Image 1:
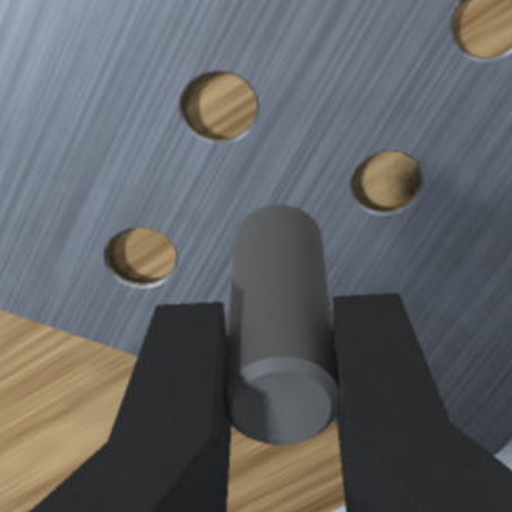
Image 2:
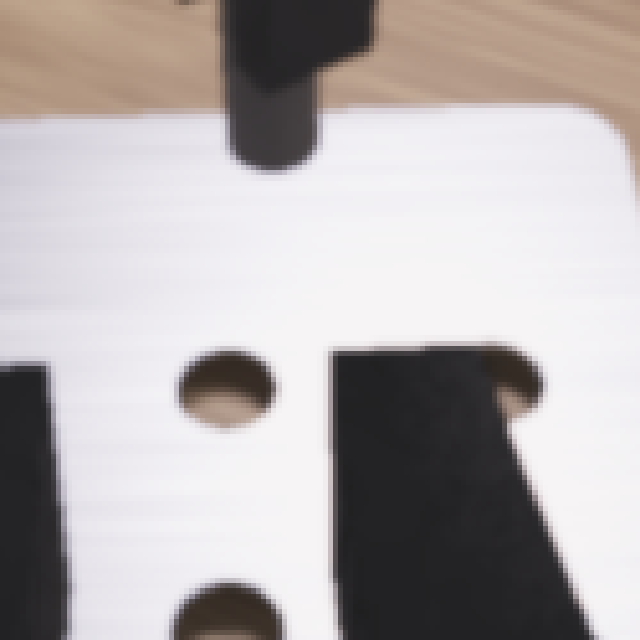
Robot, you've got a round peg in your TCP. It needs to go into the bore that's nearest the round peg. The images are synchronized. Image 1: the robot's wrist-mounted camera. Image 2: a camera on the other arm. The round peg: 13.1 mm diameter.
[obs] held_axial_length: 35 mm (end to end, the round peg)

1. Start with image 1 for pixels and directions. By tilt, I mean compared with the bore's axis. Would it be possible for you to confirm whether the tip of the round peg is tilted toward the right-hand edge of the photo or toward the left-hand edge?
It is tilted toward the right-hand edge.

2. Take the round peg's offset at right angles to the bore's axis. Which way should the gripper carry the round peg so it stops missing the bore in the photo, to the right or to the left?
It should carry it to the left.

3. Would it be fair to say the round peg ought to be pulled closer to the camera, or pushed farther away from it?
pushed

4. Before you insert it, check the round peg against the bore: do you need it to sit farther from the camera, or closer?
Farther

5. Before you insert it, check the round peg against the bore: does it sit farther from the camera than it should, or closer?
Closer
